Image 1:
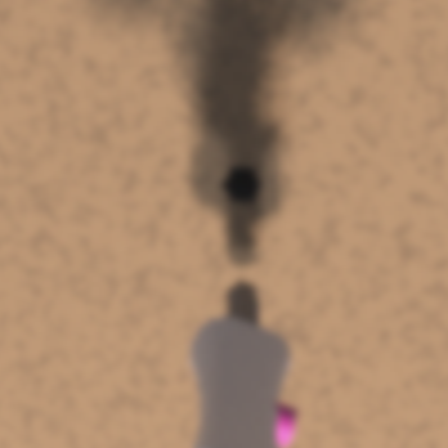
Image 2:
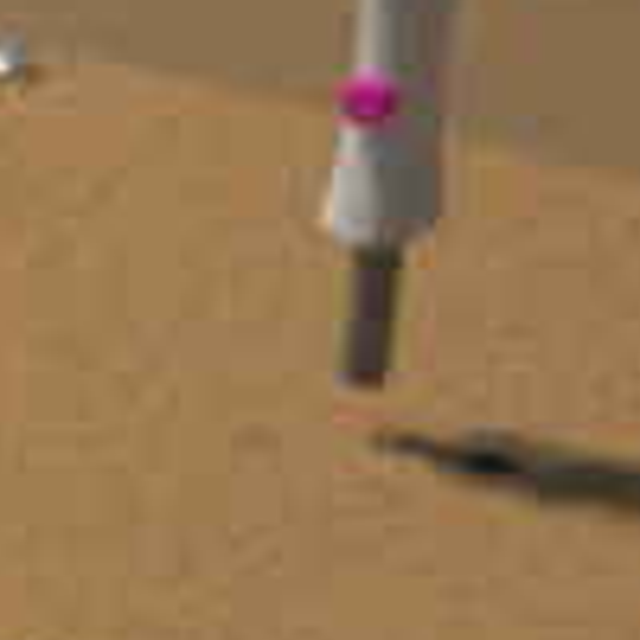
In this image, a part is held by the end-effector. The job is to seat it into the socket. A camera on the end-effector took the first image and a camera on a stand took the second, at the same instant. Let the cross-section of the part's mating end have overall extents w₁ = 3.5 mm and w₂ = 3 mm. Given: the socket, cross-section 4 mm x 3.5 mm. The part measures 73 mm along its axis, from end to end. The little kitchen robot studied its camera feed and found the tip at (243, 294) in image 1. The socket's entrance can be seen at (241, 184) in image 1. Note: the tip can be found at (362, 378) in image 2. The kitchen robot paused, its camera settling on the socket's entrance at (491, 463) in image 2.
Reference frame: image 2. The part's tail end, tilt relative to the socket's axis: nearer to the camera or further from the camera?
nearer

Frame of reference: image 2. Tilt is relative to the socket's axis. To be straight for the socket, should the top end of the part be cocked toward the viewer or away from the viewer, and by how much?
Away from the viewer, 3°

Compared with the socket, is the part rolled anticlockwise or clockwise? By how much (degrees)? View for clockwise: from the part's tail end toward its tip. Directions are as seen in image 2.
Hard to tell from this view: probably between 33° clockwise and 2° clockwise. A closer look or another angle would help.

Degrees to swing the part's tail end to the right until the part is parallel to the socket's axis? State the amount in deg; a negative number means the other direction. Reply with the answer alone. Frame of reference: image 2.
2

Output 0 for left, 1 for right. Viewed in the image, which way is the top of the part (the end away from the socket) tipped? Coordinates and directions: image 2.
0

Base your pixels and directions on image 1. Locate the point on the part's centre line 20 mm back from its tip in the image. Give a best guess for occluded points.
(239, 386)

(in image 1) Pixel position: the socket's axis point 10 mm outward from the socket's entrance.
(234, 220)

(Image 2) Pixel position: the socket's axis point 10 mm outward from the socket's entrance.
(512, 342)

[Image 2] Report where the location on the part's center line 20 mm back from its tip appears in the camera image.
(393, 138)

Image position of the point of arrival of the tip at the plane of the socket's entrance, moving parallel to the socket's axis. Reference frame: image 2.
(353, 433)

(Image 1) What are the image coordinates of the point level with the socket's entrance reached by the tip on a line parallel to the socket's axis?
(246, 276)

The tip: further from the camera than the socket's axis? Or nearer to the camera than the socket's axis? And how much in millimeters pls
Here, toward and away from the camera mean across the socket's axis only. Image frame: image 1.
10 mm further

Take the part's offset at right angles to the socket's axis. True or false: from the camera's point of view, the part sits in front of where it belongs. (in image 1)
False
